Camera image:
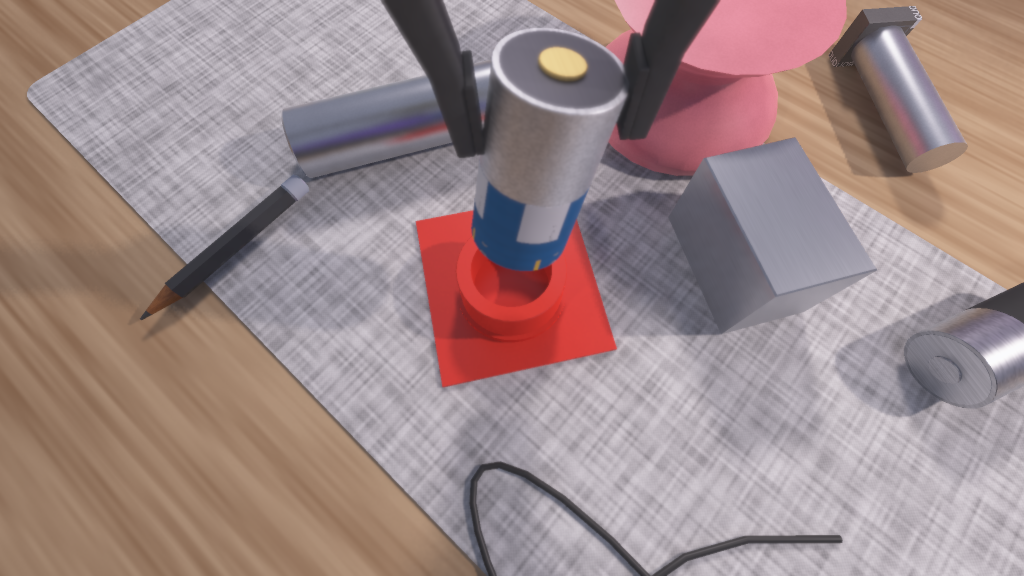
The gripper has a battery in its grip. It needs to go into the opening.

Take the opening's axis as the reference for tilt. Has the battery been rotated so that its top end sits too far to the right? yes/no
yes

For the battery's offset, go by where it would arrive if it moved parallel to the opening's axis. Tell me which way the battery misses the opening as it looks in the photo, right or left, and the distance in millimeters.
Right, 3 millimeters

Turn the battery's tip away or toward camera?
away

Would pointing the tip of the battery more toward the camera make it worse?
Yes

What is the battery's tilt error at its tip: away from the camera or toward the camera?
The tip is off by 10° toward the camera.

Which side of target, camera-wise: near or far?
Near.

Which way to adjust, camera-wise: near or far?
Far.

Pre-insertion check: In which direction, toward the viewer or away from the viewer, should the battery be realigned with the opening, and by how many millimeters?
Away from the viewer, 2 mm
